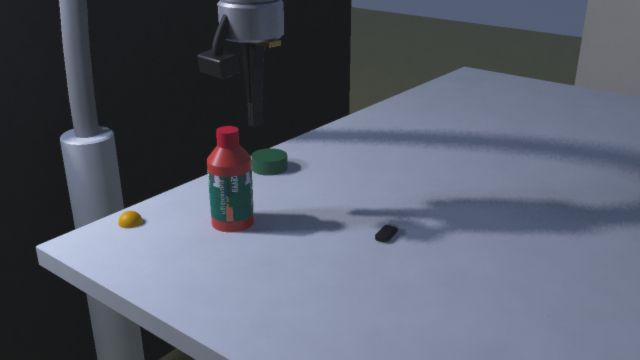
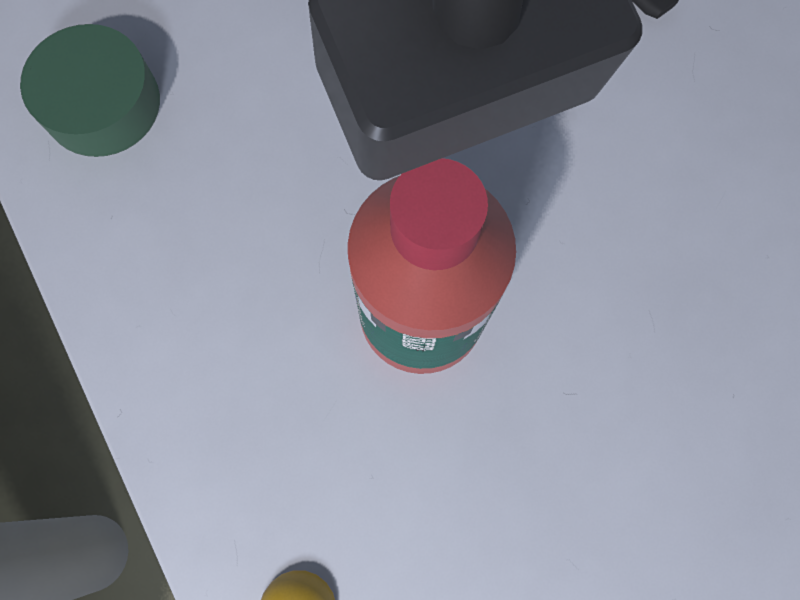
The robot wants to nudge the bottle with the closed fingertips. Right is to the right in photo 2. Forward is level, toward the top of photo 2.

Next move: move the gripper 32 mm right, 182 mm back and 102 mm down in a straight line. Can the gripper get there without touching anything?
No
